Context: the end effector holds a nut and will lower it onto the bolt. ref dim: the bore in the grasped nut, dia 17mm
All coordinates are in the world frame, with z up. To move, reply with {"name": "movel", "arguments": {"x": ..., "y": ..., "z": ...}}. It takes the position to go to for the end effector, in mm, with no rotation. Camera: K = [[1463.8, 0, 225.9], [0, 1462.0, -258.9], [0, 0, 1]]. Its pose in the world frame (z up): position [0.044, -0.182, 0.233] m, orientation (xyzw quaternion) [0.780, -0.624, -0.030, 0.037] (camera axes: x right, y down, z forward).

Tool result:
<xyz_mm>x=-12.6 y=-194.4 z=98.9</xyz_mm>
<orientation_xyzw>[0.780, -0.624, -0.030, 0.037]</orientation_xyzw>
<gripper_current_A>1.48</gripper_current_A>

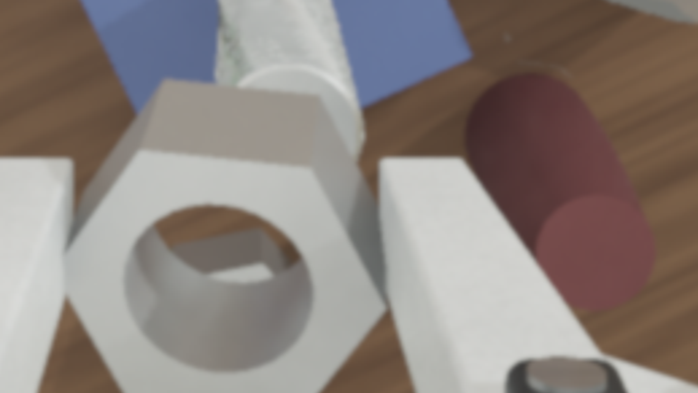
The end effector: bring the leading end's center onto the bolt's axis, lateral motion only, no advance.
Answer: {"name": "movel", "arguments": {"x": -9.4, "y": -199.7, "z": 98.9}}
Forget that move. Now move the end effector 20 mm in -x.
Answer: {"name": "movel", "arguments": {"x": -32.6, "y": -194.4, "z": 98.9}}
